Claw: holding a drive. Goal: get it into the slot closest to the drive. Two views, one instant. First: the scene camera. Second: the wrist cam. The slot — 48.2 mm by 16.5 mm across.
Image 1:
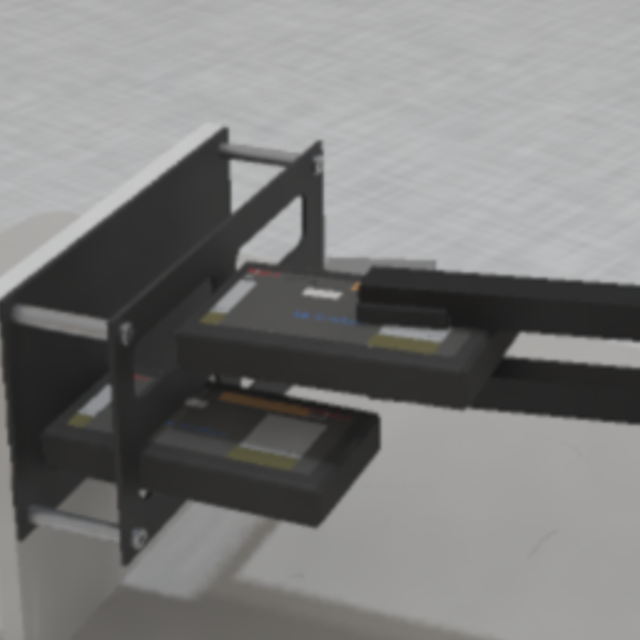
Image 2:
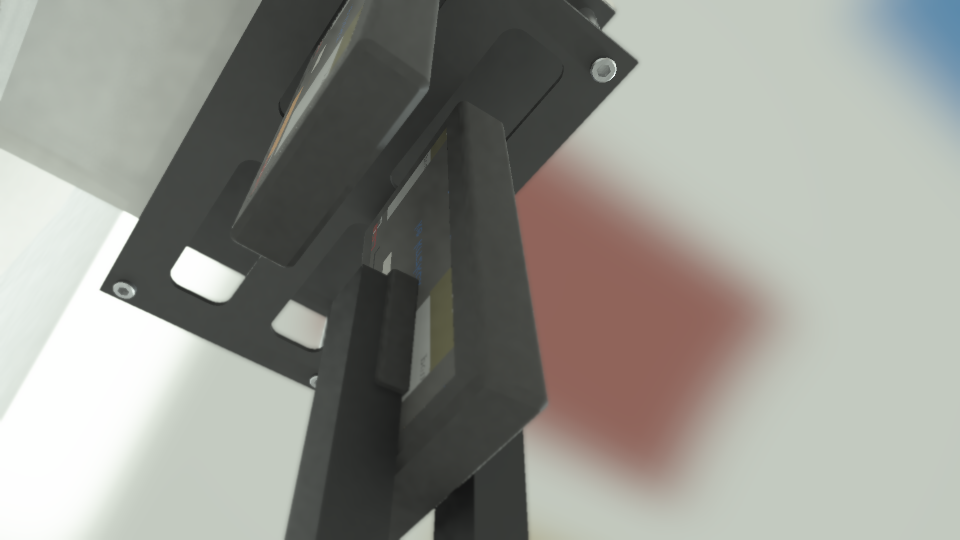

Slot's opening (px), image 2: [472, 127]
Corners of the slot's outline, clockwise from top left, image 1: [132, 346], [216, 271], [218, 325], [135, 404]
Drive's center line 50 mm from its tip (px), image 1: [382, 336]
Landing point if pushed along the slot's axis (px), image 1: [203, 311]
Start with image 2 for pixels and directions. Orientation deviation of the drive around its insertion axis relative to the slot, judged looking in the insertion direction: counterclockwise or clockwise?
counterclockwise
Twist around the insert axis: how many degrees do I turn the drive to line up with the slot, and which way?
3°, clockwise
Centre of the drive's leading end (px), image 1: [211, 313]
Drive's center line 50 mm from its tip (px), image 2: [430, 330]
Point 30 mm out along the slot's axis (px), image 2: [472, 199]
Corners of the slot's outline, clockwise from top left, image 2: [511, 20], [571, 67], [440, 216], [383, 181]
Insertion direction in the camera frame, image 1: [-0.91, -0.12, 0.40]
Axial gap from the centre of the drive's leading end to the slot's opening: 2.3 mm
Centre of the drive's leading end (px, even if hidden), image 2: [430, 180]
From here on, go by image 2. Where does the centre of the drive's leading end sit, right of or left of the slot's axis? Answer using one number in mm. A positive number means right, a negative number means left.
-8.9
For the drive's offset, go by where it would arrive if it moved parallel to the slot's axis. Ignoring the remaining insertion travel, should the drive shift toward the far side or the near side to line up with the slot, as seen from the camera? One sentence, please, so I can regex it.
It should shift toward the near side.
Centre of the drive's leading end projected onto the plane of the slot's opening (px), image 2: [431, 175]
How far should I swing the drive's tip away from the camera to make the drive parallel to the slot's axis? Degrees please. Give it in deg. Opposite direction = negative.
+1
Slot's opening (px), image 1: [177, 335]
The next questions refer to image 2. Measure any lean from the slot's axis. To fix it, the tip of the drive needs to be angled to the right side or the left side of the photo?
It needs to be angled to the right side.
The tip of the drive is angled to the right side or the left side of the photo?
It is angled to the left side.
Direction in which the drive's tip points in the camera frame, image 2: [-0.05, -0.64, 0.77]
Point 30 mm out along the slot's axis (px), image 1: [280, 354]
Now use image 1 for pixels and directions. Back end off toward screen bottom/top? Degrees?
Toward screen top, 2°
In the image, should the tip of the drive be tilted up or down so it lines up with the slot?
up
